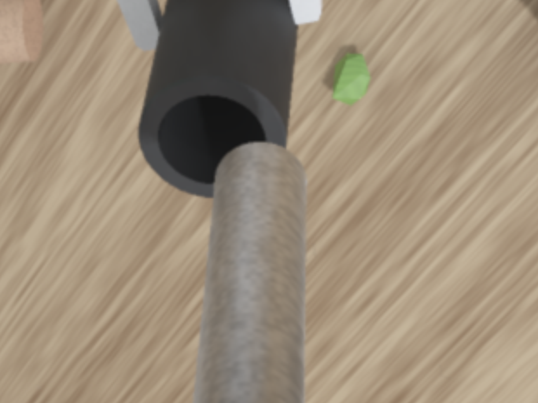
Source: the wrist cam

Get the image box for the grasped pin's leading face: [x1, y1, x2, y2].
[215, 142, 306, 219]
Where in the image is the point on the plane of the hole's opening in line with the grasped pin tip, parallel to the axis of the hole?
(268, 112)
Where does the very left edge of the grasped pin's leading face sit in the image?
(215, 176)
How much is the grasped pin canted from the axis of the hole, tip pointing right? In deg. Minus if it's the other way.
-2
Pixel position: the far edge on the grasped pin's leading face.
(255, 218)
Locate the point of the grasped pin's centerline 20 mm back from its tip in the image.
(255, 273)
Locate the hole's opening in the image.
(211, 141)
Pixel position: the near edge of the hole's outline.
(217, 95)
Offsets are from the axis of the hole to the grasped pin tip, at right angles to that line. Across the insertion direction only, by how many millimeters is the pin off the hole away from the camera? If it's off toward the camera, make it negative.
-6 mm
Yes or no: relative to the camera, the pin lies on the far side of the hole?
No
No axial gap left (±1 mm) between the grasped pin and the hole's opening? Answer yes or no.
No
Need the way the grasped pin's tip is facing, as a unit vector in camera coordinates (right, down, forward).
[0.06, -0.67, 0.74]
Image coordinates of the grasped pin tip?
(260, 181)
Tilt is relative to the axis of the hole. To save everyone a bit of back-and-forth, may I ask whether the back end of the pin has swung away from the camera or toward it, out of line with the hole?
Toward
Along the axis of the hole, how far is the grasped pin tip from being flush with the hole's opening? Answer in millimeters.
16 mm
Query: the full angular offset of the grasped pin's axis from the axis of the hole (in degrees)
5
